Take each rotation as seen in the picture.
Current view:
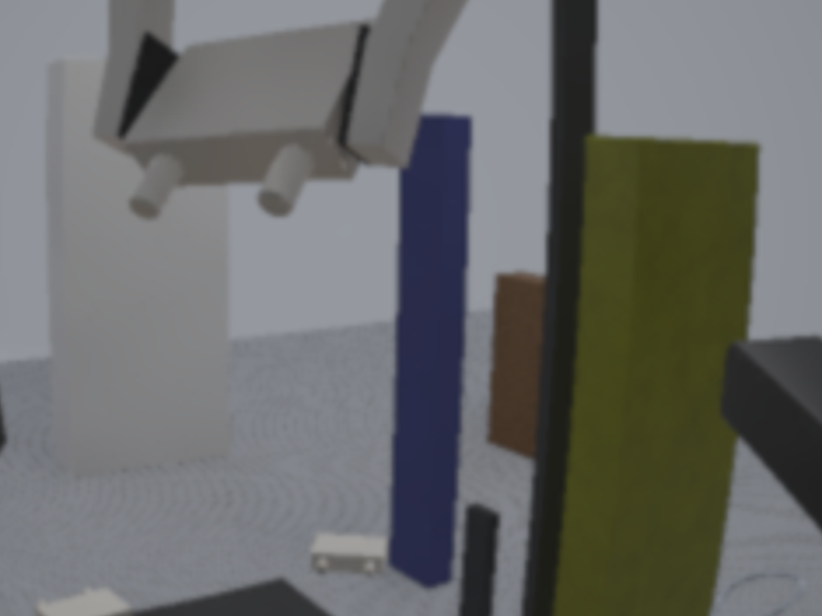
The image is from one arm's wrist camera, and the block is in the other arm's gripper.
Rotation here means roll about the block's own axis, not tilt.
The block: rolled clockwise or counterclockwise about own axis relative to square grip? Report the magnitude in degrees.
counterclockwise, 6 deg

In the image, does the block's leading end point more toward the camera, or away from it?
toward
